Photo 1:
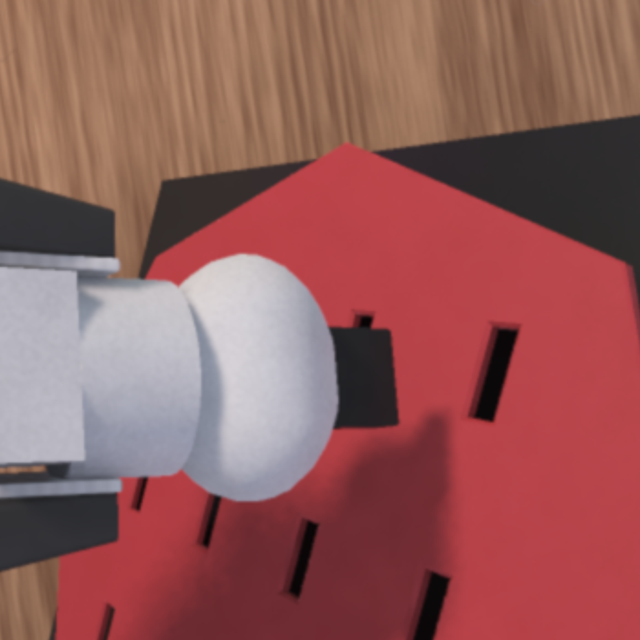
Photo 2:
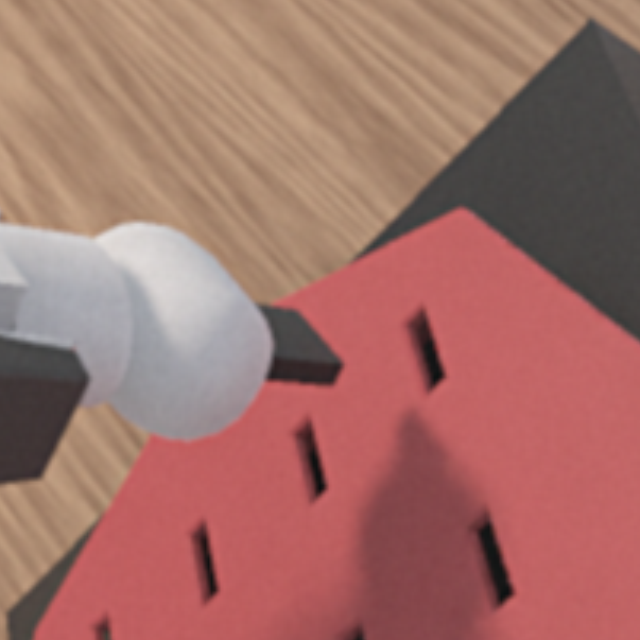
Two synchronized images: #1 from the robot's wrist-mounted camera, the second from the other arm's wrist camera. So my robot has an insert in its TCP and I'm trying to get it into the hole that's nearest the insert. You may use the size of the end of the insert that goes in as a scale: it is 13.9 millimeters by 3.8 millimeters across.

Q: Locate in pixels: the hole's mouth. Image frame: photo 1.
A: (490, 373)

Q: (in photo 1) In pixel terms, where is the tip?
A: (386, 378)

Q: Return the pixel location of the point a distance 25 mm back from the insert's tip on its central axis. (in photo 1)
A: (234, 378)

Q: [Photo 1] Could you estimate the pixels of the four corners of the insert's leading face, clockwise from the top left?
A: (373, 336), (391, 331), (399, 423), (381, 425)

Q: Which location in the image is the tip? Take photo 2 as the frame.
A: (317, 347)

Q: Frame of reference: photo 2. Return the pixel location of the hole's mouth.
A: (422, 349)

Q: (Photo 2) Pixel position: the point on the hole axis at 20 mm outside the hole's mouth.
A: (313, 299)

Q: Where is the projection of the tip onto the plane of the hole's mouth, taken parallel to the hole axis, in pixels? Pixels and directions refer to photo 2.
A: (413, 390)

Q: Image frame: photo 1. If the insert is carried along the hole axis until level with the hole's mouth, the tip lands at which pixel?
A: (459, 400)

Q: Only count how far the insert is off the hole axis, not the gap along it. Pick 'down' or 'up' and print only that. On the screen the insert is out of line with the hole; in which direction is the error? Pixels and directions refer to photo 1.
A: down

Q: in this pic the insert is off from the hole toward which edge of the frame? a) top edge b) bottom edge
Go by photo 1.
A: b

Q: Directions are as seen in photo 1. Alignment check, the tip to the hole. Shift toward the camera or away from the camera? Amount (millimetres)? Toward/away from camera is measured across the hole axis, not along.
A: toward, 3.0 mm

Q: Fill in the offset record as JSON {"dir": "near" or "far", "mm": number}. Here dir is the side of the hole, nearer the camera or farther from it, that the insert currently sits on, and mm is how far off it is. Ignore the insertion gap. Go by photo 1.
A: {"dir": "far", "mm": 3.0}

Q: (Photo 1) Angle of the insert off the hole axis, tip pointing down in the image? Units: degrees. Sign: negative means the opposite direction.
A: -13

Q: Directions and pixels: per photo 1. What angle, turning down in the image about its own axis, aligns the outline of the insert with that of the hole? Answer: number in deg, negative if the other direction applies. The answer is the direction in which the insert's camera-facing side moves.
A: 16

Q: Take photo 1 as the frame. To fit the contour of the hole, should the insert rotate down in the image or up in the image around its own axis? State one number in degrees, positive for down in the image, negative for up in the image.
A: 16

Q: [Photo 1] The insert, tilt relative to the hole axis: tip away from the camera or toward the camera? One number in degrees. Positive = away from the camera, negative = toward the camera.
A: -7

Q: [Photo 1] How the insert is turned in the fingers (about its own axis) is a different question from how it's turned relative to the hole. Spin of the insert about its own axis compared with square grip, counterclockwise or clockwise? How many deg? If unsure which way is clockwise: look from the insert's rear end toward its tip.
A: counterclockwise, 6°
